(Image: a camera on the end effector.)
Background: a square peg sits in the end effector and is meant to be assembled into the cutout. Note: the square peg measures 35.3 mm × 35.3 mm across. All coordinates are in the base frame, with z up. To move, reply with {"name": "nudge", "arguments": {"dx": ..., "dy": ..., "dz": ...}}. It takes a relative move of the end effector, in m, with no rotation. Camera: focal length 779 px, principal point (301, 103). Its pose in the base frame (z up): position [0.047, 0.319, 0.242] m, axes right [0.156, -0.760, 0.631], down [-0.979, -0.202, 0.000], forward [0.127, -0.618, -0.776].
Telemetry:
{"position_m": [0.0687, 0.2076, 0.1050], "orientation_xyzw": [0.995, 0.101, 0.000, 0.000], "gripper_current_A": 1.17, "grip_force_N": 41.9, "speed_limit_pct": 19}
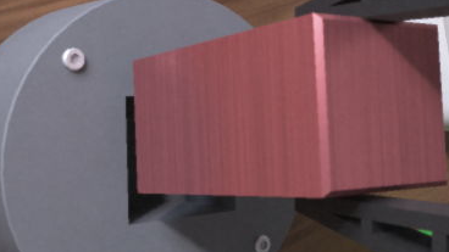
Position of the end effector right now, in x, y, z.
[0.0687, 0.2076, 0.1050]
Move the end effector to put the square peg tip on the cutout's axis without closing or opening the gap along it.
{"name": "nudge", "arguments": {"dx": -0.0084, "dy": -0.0045, "dz": 0.0000}}
